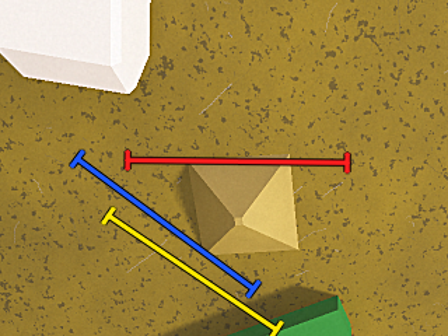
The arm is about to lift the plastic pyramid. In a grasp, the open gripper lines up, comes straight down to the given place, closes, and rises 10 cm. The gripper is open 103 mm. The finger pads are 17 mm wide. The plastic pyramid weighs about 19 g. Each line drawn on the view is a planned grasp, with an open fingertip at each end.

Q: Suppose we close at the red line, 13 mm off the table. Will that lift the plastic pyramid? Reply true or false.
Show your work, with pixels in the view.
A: Open fingertips: (127, 160) and (347, 162)
Way in: clear.
Between the pads: nothing. They close 4 mm to the side of it.
Answer: false
